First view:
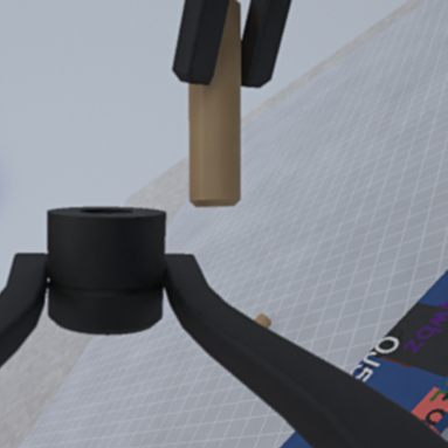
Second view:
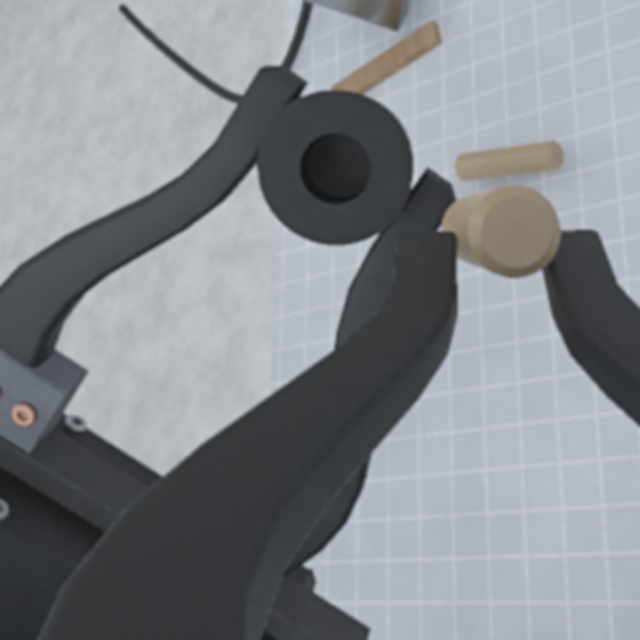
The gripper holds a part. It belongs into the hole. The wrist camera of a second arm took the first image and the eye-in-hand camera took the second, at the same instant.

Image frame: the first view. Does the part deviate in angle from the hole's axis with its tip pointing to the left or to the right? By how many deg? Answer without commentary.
right, 2.5 deg
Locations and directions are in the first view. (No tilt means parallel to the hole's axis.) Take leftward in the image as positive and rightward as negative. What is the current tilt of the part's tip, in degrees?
-2.5°
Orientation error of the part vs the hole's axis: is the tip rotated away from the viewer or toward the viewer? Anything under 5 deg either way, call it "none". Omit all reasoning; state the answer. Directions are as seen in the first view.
toward
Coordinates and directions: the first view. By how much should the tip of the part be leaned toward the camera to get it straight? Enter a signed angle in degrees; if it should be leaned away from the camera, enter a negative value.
-6.8°
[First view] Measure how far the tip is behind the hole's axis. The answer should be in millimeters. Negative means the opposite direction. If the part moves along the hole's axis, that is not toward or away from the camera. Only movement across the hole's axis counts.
+8.4
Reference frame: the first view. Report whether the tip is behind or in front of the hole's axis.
behind
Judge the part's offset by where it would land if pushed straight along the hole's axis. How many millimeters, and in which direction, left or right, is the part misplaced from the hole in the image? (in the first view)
23.2 mm, right
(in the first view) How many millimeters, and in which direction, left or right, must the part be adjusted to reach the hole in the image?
23.2 mm, left
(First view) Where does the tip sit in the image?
[214, 206]
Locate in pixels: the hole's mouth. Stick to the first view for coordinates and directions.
[106, 211]
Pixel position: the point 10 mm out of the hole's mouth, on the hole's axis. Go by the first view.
[107, 163]
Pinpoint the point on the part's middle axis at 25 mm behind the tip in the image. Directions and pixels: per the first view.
[214, 91]
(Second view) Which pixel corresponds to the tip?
[474, 229]
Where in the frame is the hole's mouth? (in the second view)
[335, 168]
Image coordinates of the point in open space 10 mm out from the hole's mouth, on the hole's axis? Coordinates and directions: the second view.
[330, 172]
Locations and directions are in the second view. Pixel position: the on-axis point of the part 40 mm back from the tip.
[511, 231]
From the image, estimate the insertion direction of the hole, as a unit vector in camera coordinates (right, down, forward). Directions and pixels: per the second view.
[-0.03, -0.16, 0.99]
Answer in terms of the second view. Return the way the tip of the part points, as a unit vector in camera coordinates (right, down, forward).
[-0.07, -0.04, 1.00]
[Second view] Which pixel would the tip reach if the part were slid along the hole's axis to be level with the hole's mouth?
[474, 229]
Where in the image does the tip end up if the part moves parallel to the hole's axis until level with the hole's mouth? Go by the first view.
[214, 209]
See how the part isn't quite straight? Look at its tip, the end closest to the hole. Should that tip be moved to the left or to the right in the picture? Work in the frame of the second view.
Right
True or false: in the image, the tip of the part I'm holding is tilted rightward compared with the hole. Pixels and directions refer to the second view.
False
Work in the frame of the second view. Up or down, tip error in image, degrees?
Down 6.7°
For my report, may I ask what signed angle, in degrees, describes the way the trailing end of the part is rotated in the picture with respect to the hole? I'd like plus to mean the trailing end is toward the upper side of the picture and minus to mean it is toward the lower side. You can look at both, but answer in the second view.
+6.7°
